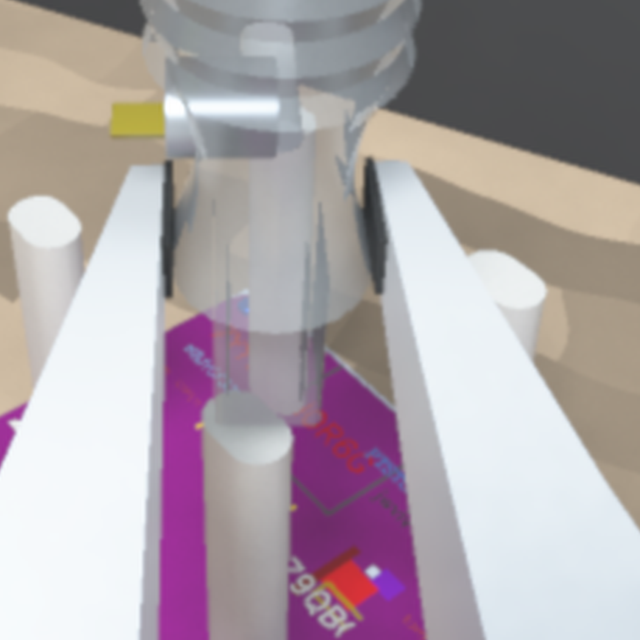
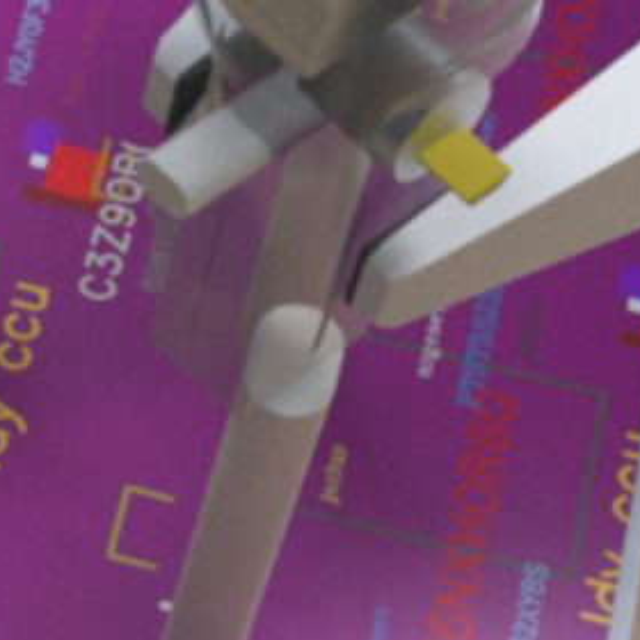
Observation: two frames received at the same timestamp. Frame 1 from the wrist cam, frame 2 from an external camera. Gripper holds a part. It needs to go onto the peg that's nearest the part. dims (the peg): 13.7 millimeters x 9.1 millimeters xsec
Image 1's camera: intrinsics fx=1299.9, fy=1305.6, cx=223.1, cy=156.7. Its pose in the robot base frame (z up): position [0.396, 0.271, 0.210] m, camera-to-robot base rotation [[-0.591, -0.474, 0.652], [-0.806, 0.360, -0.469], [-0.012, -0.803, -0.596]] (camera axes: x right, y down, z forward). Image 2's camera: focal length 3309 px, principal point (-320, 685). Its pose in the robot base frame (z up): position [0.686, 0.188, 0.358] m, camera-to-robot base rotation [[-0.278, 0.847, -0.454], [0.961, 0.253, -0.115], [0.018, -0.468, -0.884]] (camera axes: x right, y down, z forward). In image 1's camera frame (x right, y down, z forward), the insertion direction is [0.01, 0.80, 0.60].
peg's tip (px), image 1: (246, 426)
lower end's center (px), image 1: (264, 373)
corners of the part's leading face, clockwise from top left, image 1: (213, 324), (310, 324), (320, 426), (214, 427)
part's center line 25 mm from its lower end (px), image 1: (270, 231)
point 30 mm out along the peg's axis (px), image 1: (246, 253)
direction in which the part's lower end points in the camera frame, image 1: [-0.01, 0.79, 0.62]
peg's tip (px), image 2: (294, 360)
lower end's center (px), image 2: (257, 333)
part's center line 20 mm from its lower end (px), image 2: (294, 208)
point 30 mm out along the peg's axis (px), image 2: (353, 181)
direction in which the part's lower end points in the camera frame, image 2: [-0.03, 0.50, 0.87]
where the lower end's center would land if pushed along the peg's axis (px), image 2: (247, 364)
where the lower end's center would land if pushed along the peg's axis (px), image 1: (264, 402)

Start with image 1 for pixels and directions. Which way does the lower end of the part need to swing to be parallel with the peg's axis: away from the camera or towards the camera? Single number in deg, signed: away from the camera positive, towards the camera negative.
-1.5

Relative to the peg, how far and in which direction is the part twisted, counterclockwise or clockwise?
It's twisted 35.4° clockwise.

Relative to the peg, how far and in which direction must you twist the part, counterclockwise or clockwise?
Twist it 35.4° counterclockwise.

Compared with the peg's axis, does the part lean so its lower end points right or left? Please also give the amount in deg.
1.2° left

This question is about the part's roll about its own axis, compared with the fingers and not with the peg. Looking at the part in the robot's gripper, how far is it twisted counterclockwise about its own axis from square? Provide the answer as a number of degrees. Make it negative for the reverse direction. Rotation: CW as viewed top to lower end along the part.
0.0

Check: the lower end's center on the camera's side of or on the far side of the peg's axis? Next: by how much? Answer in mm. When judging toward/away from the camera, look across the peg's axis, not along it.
4.2 mm to the far side

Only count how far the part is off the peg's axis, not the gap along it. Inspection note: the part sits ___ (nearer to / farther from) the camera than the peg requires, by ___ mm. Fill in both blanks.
Farther from, 4.2 mm

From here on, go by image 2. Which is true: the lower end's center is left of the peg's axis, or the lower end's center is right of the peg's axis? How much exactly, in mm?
4.3 mm left
